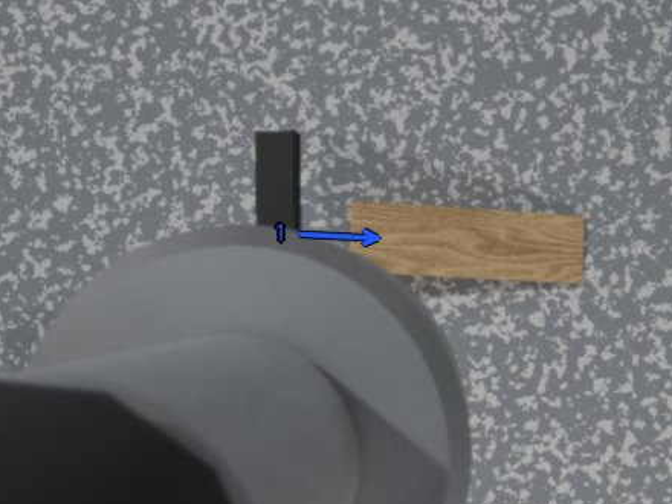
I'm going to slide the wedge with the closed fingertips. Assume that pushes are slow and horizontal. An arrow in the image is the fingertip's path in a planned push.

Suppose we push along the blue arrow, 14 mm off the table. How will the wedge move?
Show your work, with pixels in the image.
The push goes from (301, 234) to (377, 238).
In the image, it goes mostly right.
The center of mass is at (439, 242).
The push's line passes through the center of mass.
Pushing right, through the center of mass, slides it with almost no turn.
Answer: It slides along with almost no turn.
